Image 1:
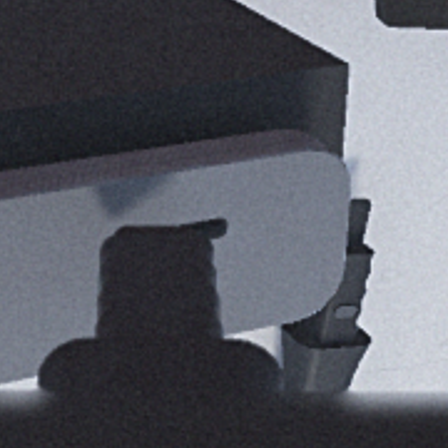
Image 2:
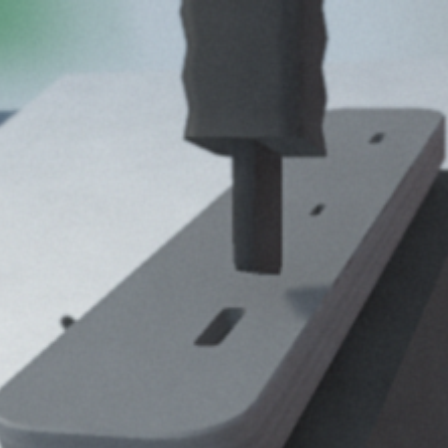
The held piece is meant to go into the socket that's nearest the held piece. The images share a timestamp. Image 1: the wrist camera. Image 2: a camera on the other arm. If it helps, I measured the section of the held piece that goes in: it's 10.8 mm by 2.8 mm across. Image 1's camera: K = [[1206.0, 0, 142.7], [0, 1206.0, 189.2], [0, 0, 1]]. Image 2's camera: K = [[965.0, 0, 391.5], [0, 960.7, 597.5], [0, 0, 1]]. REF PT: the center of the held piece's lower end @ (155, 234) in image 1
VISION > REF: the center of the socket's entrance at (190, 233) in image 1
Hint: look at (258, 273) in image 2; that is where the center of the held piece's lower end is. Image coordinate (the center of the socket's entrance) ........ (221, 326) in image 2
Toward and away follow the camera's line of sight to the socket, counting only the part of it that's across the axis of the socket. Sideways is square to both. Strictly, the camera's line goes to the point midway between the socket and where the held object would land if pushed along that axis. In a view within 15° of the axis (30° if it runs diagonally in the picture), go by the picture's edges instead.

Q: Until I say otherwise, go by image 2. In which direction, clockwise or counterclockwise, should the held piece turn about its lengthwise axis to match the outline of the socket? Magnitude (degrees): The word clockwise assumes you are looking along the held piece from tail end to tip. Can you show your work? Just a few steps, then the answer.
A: Across its tip, its midline runs from (248, 273) to (269, 273)
Matched to the socket, that would run from (248, 273) to (269, 273)
So it's rolled about 0°
Answer: 0°
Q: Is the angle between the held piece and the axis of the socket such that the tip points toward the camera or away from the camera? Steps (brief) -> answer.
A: If it were straight, the held piece would be seen about 71° from end-on
It's seen about 92° from end-on
Its tail end leans 92 - 71 = 21° away from the camera, so its tip points toward the camera
Answer: Toward
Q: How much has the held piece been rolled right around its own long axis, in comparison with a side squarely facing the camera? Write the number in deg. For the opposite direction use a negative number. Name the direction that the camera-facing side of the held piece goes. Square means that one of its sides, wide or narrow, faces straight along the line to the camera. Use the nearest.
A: -18
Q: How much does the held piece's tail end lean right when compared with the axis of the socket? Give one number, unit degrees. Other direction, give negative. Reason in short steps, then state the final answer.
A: Tip at (258, 273)
20 mm back along its center line: (257, 79)
If it were straight, that would be at (235, 76)
The difference has a component of 23.9 px right
At about 9.61 px/mm, that's 23.9 / 9.61 = 2.5 mm
Its tail end leans asin(2.5 / 20) = 7° that way, so its tip points left
Answer: 7
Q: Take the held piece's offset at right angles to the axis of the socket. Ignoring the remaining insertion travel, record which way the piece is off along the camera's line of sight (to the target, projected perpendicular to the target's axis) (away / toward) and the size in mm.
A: Away, 5.2 mm
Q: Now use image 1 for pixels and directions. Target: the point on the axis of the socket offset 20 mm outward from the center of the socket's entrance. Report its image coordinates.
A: (258, 301)
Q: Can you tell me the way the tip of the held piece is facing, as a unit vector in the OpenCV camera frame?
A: [0.00, -0.42, 0.91]
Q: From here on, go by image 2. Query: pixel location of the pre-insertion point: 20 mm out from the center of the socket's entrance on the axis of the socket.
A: (192, 131)
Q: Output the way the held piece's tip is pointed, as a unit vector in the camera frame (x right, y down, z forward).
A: [-0.03, 0.96, 0.27]
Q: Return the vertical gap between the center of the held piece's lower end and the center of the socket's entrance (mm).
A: 3.7 mm
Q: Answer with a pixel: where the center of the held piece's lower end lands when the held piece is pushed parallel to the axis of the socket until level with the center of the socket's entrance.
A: (262, 304)
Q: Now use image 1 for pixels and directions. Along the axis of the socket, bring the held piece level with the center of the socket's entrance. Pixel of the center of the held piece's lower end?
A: (144, 222)
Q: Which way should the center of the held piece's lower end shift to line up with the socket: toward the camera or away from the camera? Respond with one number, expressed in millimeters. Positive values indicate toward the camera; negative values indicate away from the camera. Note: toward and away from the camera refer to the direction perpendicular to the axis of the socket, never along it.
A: -6.4
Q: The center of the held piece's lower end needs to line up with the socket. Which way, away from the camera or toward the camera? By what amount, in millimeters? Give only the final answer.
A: Away, 6.4 mm
